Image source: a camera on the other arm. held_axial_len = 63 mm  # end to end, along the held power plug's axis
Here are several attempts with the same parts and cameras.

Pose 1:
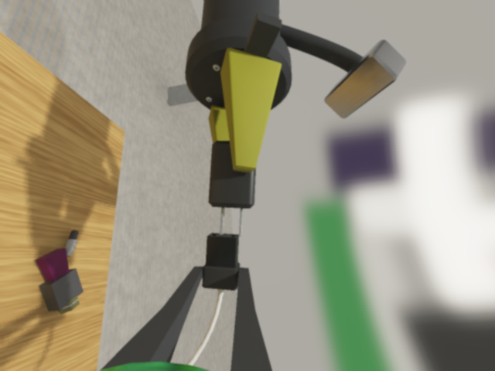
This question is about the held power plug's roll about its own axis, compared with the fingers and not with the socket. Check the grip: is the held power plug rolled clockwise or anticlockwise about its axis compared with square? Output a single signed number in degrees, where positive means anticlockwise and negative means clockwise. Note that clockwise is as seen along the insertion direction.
-21
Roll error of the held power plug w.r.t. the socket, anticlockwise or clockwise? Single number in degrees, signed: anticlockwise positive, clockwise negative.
2
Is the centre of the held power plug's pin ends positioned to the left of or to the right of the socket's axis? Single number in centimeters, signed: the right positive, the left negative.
0.49
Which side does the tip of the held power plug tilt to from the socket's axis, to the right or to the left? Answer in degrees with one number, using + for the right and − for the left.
0

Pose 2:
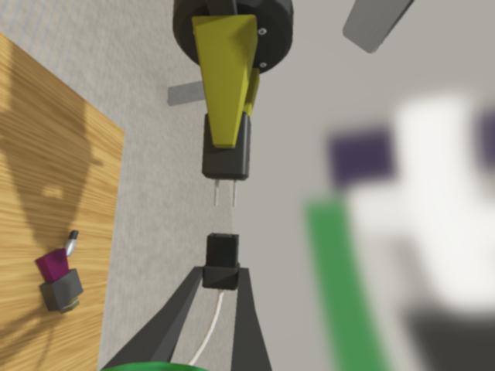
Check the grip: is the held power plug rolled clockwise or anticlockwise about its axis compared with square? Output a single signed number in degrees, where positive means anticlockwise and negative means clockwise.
0
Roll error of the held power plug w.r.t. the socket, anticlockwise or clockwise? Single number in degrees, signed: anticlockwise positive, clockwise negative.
0
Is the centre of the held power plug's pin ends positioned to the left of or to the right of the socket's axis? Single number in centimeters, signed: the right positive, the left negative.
0.00
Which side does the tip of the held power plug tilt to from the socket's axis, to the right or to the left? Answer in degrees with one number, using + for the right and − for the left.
0

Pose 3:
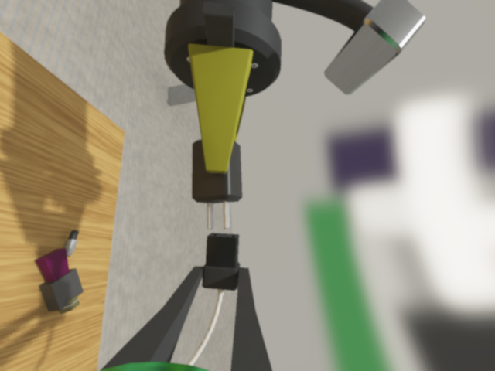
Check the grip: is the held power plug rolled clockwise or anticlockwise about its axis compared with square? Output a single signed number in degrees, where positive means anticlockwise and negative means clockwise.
-26
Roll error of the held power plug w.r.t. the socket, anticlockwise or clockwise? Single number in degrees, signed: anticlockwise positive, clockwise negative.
-17
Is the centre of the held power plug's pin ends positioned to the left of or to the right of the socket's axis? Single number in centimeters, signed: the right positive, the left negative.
-0.37
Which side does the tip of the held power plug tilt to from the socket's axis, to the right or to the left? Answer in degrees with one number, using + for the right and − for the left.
4
